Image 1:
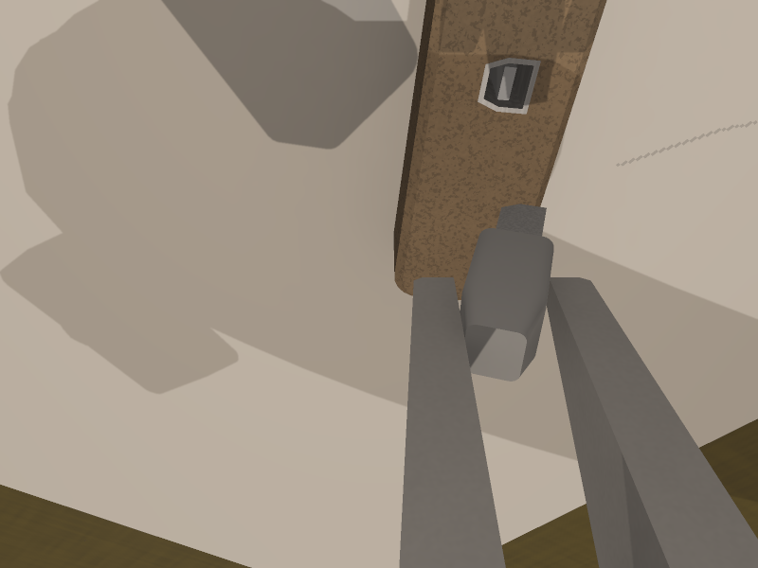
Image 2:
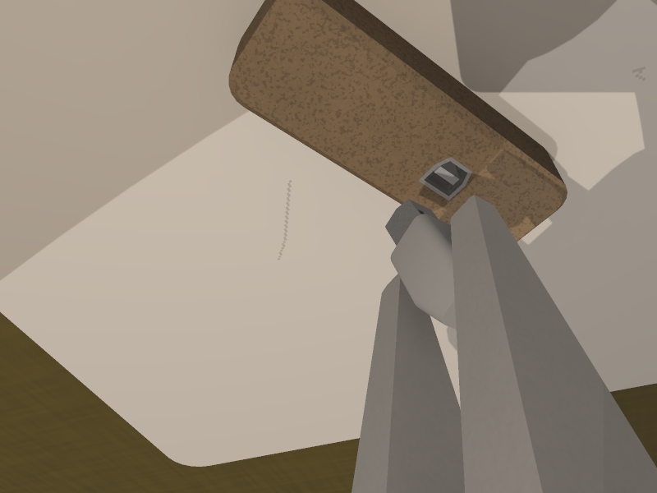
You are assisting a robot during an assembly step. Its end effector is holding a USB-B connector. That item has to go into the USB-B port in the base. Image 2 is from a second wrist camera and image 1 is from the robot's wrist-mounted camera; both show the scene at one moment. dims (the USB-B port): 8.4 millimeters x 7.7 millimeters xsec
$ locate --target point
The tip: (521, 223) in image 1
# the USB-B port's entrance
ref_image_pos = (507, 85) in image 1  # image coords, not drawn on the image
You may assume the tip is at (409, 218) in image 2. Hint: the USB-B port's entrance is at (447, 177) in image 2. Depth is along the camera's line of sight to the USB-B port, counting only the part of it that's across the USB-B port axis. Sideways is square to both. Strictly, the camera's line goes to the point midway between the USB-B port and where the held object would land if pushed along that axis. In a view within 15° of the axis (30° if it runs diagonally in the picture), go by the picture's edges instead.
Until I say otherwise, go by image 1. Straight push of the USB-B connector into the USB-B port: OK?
No. Swing the USB-B connector's rear end 14° to the right and 9° further from the camera, pivoting on its tip. Twist it 6° clockwise, as seen from its rear end. Move the USB-B connector 4.6 mm to the right and 13.2 mm nearer to the camera. Then guide it straight in.
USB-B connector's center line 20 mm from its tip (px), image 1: (505, 296)
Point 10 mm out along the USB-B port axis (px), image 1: (516, 111)
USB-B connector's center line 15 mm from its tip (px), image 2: (435, 255)
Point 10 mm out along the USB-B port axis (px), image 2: (454, 202)
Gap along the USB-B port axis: 23.6 mm
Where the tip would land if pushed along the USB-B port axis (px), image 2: (399, 155)
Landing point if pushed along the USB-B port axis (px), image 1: (501, 152)
